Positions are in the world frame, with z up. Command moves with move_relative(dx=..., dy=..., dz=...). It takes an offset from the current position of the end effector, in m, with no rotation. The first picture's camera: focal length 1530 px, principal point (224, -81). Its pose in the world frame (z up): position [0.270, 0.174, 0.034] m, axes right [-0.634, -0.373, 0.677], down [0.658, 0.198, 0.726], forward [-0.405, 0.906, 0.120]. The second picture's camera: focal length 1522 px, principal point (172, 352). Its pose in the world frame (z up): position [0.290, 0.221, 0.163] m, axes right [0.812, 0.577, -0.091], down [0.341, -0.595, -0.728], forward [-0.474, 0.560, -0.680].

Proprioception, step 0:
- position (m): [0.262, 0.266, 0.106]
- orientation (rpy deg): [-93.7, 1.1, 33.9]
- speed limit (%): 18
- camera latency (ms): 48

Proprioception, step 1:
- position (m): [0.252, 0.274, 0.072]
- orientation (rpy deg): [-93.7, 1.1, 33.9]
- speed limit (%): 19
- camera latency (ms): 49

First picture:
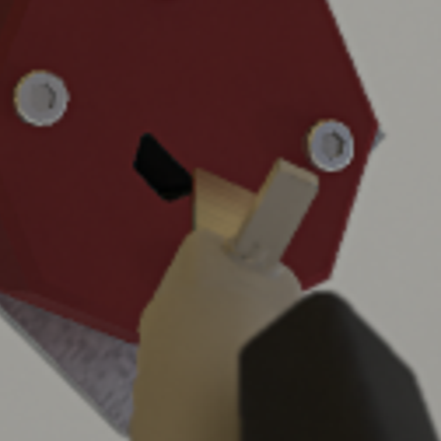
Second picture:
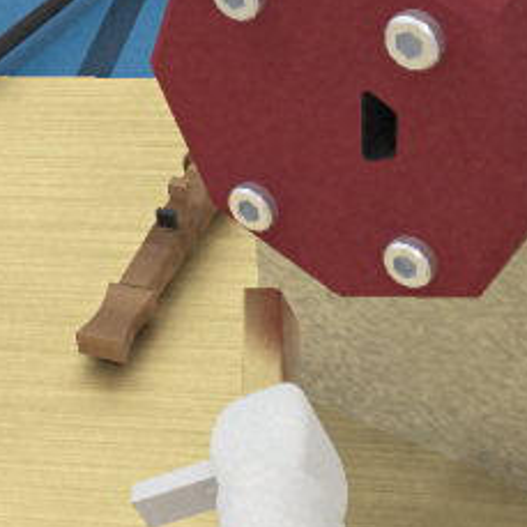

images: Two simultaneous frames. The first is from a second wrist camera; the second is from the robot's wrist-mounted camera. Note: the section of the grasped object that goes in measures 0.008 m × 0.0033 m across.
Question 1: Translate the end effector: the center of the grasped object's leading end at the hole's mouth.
move_relative(dx=-0.006, dy=0.029, dz=0.000)
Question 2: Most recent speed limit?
19%
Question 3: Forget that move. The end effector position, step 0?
[0.262, 0.266, 0.106]
